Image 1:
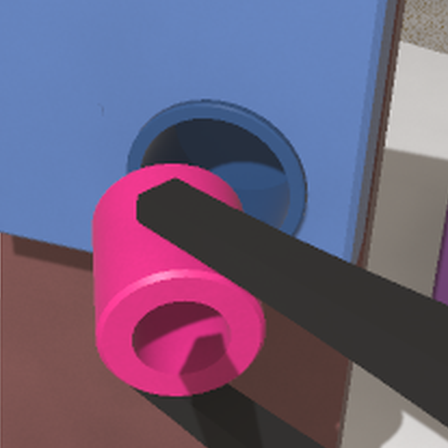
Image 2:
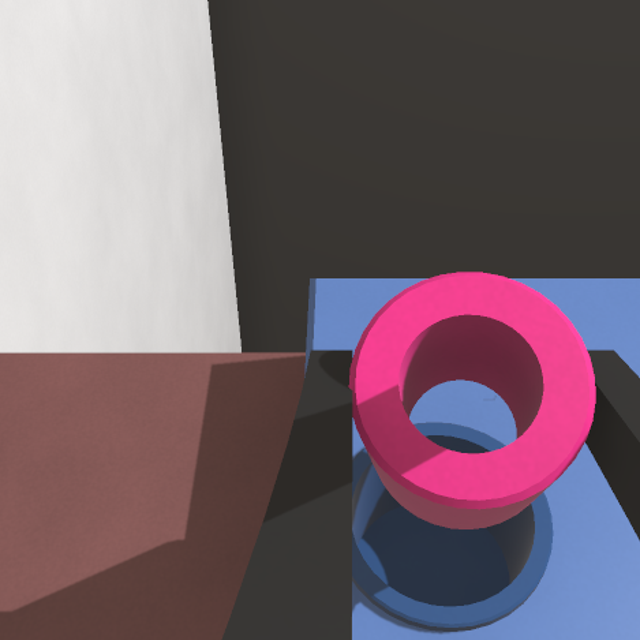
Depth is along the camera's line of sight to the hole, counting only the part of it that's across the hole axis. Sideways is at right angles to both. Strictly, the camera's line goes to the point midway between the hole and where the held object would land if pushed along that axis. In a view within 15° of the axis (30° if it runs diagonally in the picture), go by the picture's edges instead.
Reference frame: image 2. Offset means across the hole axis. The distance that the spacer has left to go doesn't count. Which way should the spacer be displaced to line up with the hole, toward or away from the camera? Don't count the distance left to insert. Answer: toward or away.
toward
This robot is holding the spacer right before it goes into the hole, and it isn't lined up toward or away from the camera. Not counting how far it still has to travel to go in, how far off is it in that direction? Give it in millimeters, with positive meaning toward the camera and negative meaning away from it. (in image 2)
-4.2 mm
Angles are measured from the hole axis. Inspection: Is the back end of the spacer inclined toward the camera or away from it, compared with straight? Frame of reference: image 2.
The back end is inclined 21.3° toward the camera.
